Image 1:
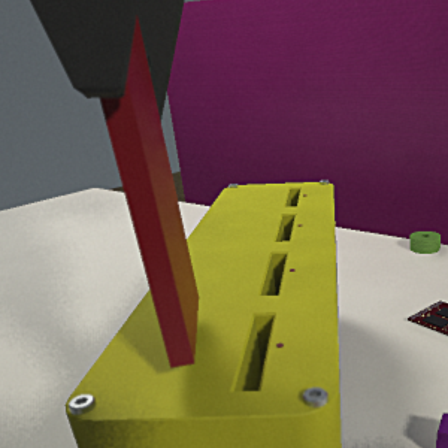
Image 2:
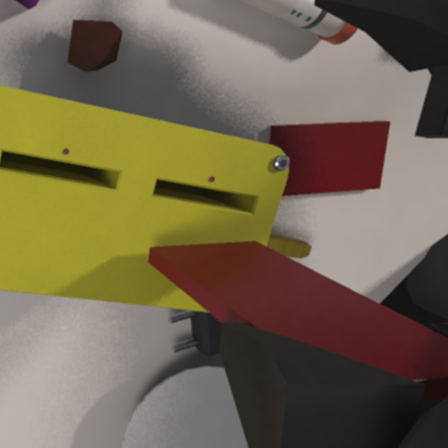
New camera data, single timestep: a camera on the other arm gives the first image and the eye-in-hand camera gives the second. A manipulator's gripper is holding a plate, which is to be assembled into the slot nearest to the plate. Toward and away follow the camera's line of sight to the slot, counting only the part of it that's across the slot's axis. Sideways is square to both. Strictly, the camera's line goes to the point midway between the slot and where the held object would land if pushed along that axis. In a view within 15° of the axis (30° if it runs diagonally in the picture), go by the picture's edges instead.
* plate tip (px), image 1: [186, 328]
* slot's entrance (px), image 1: [256, 346]
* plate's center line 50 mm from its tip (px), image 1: [139, 130]
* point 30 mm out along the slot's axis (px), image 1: [243, 240]
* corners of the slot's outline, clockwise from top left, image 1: [254, 313], [274, 313], [258, 389], [233, 390]
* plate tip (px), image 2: [202, 251]
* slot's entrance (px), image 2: [206, 197]
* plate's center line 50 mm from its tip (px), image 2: [316, 323]
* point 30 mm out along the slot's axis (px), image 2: [268, 218]
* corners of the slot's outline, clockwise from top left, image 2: [157, 179], [257, 197], [252, 213], [153, 196]
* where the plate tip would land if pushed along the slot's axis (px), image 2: [192, 245]
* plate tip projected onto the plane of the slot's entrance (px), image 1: [190, 348]

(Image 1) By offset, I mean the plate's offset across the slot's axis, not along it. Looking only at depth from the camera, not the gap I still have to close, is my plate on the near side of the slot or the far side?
It's on the far side.

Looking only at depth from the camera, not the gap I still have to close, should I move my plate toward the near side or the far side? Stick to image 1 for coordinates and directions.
Toward the near side.

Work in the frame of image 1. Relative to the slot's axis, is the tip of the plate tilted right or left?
right

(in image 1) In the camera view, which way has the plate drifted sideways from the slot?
To the left

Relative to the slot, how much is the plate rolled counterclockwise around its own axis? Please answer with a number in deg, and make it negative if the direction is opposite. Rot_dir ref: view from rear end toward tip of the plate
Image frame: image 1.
+11

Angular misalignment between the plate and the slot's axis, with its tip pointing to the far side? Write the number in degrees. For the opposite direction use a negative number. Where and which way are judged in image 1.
-1

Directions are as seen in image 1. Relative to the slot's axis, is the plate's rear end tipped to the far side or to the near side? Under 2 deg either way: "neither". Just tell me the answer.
neither
